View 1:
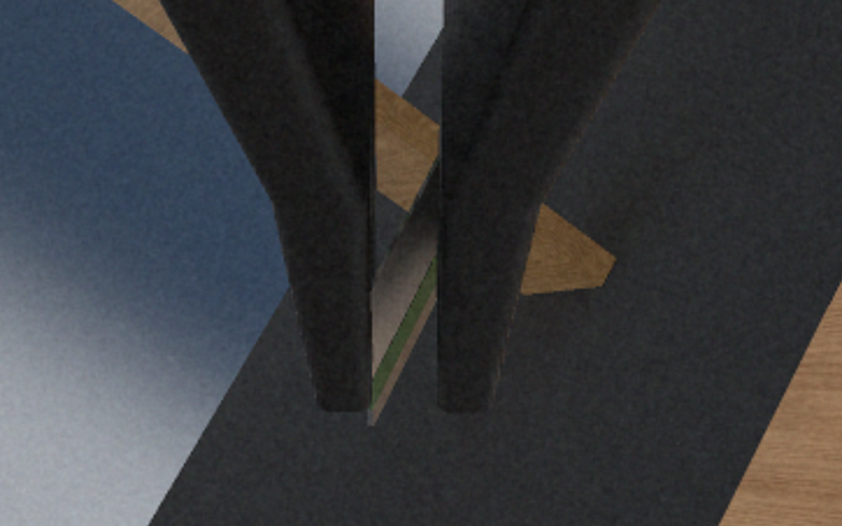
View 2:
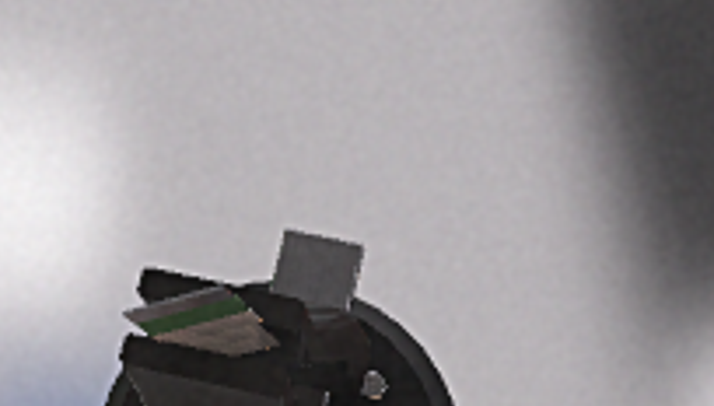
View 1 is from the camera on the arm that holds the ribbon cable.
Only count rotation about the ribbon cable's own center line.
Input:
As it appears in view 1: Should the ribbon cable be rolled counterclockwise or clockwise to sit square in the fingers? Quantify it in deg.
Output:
24 deg counterclockwise
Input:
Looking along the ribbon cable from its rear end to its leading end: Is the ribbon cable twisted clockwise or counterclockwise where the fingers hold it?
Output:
Clockwise
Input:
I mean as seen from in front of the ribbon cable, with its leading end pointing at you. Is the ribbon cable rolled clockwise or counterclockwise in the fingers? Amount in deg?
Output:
24 deg counterclockwise
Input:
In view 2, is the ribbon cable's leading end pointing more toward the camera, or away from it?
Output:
Toward
